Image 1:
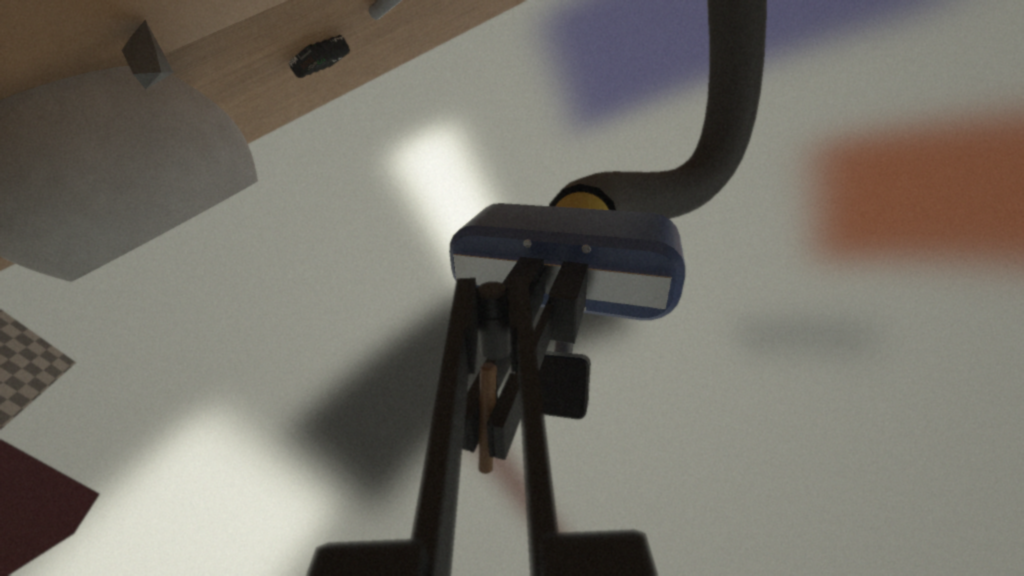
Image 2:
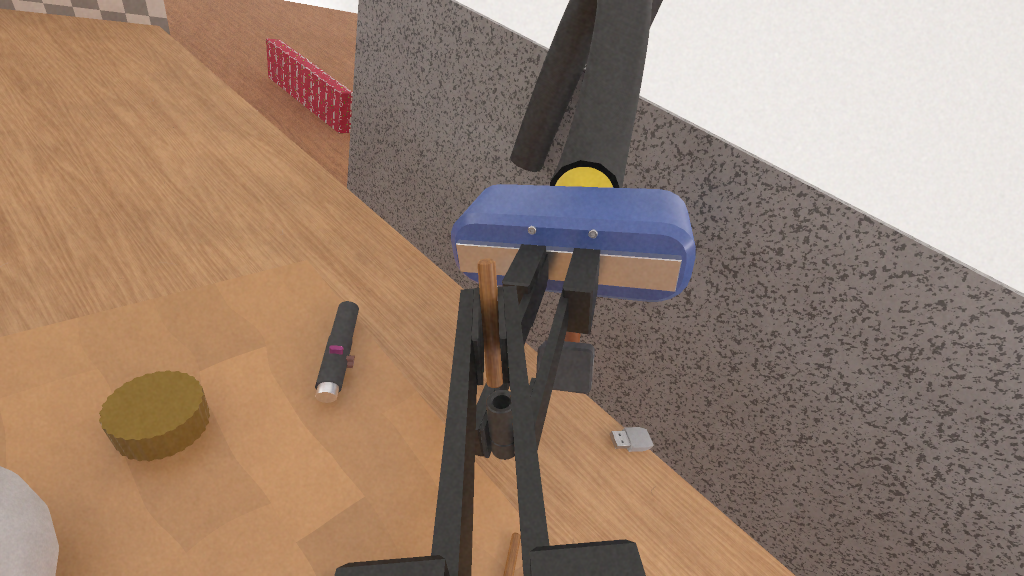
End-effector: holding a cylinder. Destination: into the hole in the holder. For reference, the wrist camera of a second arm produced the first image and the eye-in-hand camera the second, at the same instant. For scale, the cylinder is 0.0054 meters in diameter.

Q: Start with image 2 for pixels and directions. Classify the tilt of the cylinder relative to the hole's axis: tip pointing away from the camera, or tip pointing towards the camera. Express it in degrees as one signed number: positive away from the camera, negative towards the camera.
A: -14
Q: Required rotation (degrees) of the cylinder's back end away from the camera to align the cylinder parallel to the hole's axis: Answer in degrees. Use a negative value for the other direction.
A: -14
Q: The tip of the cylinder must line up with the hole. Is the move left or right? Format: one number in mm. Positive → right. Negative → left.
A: 1.5
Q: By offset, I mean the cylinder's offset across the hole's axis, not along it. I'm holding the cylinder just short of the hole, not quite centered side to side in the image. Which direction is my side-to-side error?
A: Leftward.
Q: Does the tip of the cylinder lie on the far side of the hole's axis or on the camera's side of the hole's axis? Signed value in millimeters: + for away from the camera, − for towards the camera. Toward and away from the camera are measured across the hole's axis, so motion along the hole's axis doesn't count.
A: 2.9
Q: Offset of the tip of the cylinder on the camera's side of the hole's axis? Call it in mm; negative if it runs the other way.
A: -2.9
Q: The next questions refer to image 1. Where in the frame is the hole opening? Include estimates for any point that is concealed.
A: (495, 351)
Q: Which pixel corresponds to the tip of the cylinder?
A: (488, 365)
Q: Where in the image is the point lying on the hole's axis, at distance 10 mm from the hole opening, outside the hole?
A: (496, 374)
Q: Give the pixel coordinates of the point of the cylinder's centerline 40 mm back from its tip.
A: (485, 467)
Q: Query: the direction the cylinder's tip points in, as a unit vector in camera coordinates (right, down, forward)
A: [0.04, -0.97, -0.26]
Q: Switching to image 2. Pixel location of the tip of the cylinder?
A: (495, 384)
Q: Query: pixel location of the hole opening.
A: (501, 400)
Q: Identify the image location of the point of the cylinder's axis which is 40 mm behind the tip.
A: (486, 263)
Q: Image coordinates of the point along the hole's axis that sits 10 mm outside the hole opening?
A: (499, 377)
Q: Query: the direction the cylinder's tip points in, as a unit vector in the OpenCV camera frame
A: [0.05, 0.96, 0.29]
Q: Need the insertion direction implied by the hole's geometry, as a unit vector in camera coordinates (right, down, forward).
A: [0.05, 0.86, 0.51]
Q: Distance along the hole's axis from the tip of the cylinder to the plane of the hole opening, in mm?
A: 4.2 mm
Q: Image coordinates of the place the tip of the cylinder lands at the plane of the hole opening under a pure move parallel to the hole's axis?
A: (496, 394)
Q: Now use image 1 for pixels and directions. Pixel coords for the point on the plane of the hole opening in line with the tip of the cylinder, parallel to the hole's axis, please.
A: (487, 355)
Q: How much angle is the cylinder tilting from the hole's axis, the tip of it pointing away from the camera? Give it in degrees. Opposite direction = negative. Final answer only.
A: 13
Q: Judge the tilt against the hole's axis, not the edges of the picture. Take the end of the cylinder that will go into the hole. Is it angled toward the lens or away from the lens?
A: Away from the lens
